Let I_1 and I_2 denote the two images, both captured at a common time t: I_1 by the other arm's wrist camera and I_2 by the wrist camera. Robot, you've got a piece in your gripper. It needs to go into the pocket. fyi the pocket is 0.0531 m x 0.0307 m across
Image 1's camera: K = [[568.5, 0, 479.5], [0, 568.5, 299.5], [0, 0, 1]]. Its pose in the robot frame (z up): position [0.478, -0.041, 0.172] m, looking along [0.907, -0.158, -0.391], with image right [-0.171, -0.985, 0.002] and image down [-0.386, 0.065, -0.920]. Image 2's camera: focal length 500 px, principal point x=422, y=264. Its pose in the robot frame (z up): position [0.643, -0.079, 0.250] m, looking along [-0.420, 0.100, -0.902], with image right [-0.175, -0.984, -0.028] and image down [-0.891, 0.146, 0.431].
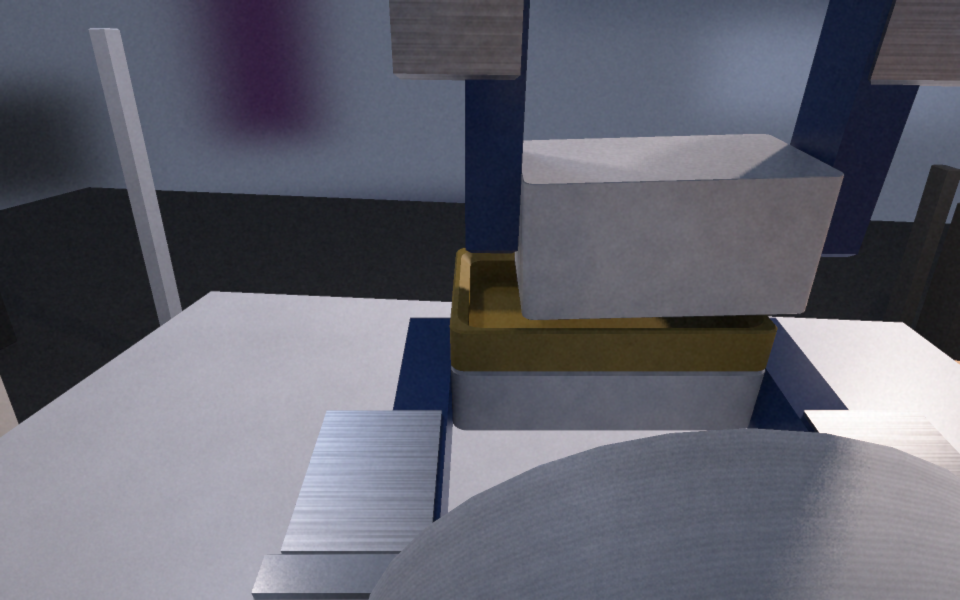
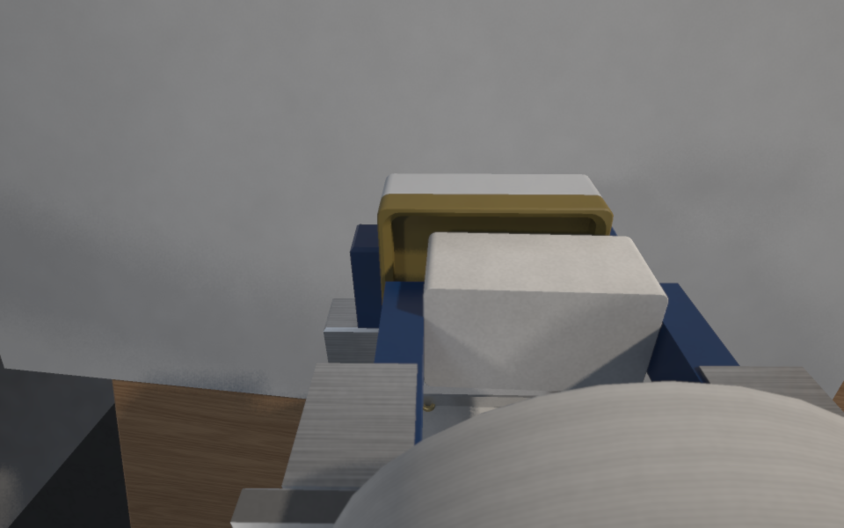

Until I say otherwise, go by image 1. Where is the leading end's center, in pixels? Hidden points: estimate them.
x=645, y=280
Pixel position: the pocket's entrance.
x=597, y=283
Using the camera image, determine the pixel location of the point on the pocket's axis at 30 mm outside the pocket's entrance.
x=614, y=136
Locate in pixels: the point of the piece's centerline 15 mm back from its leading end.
x=654, y=209
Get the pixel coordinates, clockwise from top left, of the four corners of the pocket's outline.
x=470, y=252, x=700, y=252, x=757, y=322, x=467, y=322
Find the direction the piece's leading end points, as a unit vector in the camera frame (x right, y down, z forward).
[0.03, 0.87, 0.49]
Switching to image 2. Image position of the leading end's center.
x=524, y=281
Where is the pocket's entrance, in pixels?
x=490, y=271
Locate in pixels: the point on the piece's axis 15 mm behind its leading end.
x=531, y=316
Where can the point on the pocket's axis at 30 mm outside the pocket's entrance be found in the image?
x=502, y=345
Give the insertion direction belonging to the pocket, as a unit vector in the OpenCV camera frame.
[0.03, -0.52, 0.85]
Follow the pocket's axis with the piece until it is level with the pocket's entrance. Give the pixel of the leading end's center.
x=523, y=278
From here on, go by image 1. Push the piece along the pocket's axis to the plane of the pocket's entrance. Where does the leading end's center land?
x=643, y=288
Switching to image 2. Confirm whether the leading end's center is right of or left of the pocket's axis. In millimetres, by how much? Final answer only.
8.3 mm right
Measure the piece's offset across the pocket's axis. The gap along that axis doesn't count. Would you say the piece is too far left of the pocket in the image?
No
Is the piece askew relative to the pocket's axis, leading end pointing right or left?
right
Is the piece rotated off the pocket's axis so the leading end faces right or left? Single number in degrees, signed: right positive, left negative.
2
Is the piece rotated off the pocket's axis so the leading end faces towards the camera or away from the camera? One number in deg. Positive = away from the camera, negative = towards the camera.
0
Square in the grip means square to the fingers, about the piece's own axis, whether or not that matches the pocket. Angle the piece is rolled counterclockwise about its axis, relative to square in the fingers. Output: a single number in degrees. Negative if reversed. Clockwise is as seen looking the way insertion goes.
0
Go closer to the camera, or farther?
Closer.
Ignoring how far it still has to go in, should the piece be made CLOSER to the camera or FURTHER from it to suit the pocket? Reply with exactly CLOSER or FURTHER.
CLOSER
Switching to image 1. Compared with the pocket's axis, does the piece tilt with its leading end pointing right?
yes
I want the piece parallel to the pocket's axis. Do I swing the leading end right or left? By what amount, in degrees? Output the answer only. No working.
2 degrees left
